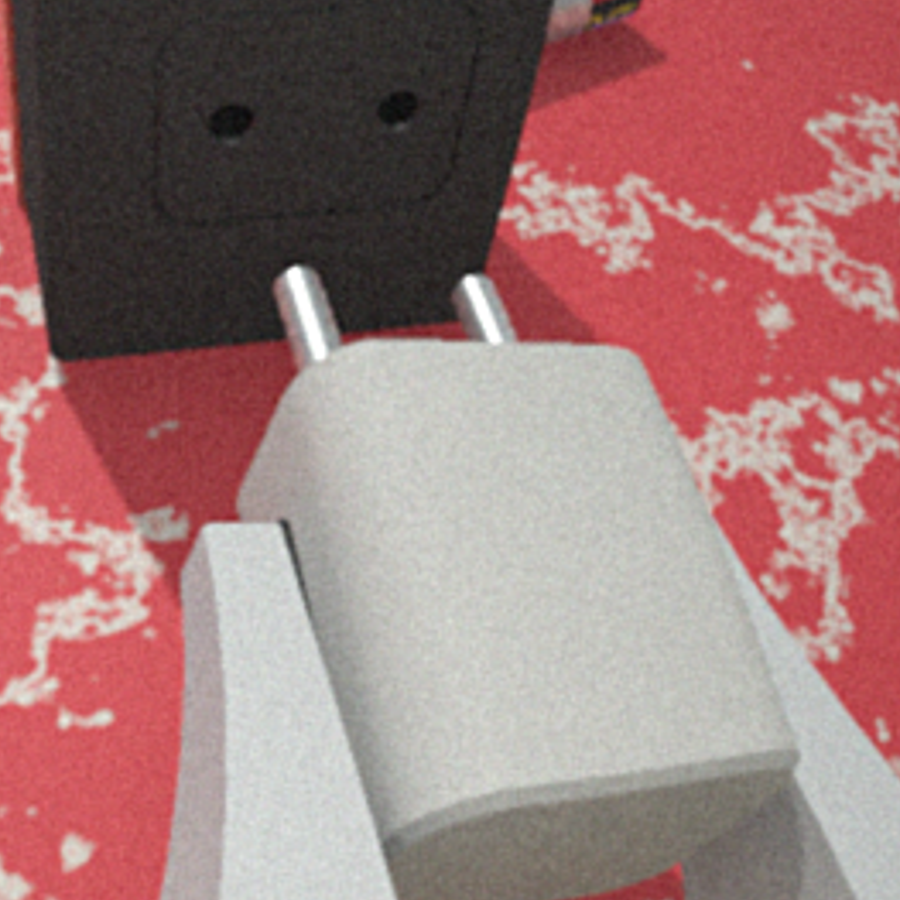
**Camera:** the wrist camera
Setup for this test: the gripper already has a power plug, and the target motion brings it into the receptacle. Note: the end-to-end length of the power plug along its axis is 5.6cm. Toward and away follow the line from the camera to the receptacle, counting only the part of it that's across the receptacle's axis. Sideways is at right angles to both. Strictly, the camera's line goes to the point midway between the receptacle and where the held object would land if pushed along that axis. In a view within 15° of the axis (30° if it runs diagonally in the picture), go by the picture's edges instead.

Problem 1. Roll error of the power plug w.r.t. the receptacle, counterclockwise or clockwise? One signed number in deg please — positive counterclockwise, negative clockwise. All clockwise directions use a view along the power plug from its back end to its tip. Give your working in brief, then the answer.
Across its tip, its midline runs from (275, 280) to (488, 289)
Matched to the receptacle, that would run from (270, 296) to (494, 274)
So it's rolled about 10° clockwise
Answer: -10
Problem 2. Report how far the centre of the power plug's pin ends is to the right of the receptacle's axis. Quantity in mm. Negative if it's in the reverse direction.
+0.1
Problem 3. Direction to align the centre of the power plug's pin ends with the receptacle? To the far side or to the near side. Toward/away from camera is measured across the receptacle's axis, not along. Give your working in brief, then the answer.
Tip at (386, 284), receptacle at (316, 117)
Gap along the axis ≈ 23.7 mm
Pushed straight in, it lands at (320, 125)
Its miss has a component of 9.3 px to the far side
Scale that way ≈ 6.92 px/mm
Offset = 9.3 / 6.92 = 1.3 mm
Answer: Near side
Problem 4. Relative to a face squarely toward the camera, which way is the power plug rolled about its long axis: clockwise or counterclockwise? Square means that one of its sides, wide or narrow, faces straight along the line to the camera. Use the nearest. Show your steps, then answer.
Across its tip, its midline runs from (275, 280) to (488, 289)
Square to the camera, that would run from (275, 329) to (495, 238)
So it's rolled about 35° clockwise
Answer: Clockwise
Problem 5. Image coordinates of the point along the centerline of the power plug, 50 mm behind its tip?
(545, 779)
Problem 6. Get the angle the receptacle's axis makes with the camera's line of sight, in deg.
43°
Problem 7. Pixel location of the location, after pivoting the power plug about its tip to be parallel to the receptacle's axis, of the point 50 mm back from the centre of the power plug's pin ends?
(545, 779)
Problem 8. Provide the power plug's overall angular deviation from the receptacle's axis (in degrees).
0°
